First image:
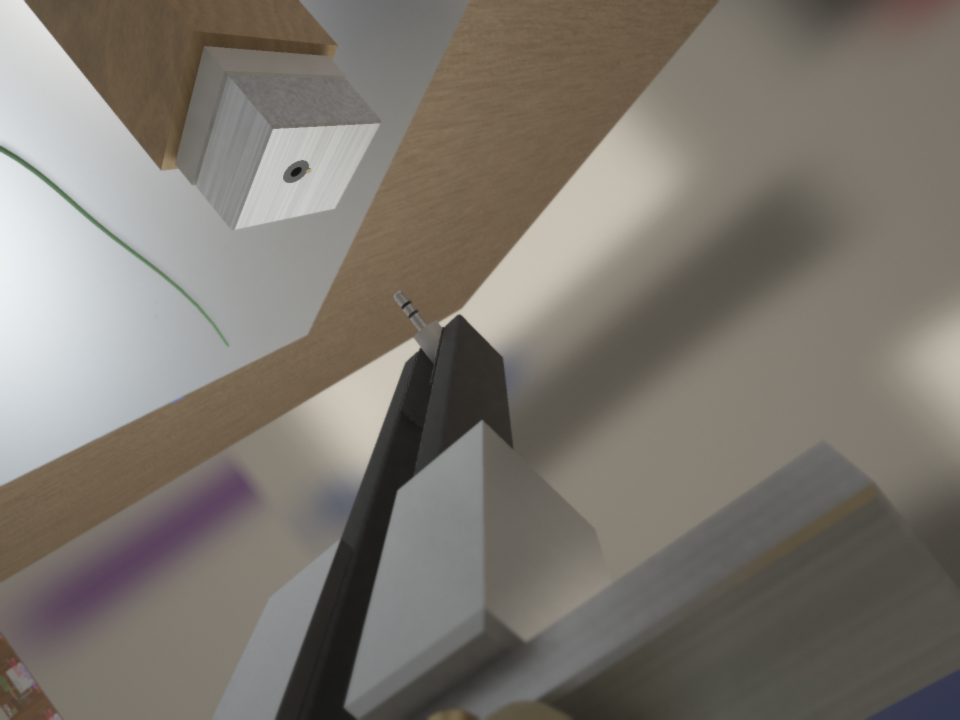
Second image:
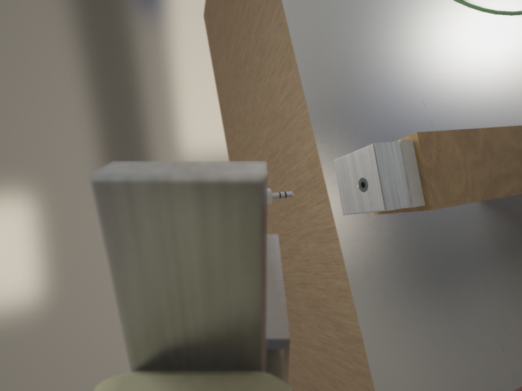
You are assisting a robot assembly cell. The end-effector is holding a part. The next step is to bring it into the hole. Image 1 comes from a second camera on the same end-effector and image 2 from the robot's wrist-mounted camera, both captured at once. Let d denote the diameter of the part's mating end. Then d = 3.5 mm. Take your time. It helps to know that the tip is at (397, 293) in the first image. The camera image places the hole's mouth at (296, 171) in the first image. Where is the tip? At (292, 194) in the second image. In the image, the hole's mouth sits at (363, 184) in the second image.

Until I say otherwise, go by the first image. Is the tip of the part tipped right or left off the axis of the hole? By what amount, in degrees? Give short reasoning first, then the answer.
Tip at (397, 293)
10 mm back along its center line: (417, 319)
If it were straight, that would be at (418, 318)
The difference has a component of 1.3 px left
At about 3.31 px/mm, that's 1.3 / 3.31 = 0.4 mm
Its rear end leans asin(0.4 / 10) = 2° that way, so its tip points right
So: Right, 2 degrees
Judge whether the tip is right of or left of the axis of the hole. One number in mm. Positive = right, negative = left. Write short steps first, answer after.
Tip at (397, 293), hole at (296, 171)
Gap along the axis ≈ 50.1 mm
Pushed straight in, it lands at (295, 171)
Its miss has a component of 0.1 px left
Scale that way ≈ 3.22 px/mm
Offset = 0.1 / 3.22 = 0.0 mm
So: 0.0
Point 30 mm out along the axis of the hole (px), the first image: (356, 243)
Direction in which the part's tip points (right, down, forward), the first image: [-0.61, -0.79, 0.07]
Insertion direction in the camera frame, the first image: [-0.64, -0.76, 0.08]
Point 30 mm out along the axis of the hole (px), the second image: (322, 190)
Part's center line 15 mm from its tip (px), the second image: (268, 196)
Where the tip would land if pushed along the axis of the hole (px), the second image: (363, 185)
